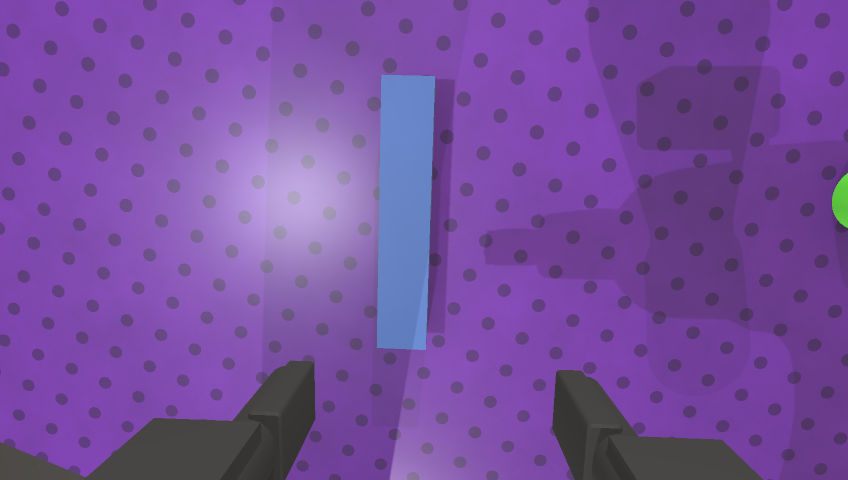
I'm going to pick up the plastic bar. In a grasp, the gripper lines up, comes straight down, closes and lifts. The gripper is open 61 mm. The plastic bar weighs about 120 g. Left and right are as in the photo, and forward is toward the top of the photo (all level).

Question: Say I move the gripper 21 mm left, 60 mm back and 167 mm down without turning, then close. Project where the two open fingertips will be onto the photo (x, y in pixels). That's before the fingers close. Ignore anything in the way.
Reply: (355, 353) and (450, 356)

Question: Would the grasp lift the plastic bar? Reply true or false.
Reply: false

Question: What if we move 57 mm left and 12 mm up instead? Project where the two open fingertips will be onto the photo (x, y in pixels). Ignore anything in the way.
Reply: (62, 410) and (318, 420)

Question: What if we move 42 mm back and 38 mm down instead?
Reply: (348, 450) and (521, 457)

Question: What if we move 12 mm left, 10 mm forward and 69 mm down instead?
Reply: (330, 285) and (482, 289)

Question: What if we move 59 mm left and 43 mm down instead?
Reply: (183, 330) and (354, 335)
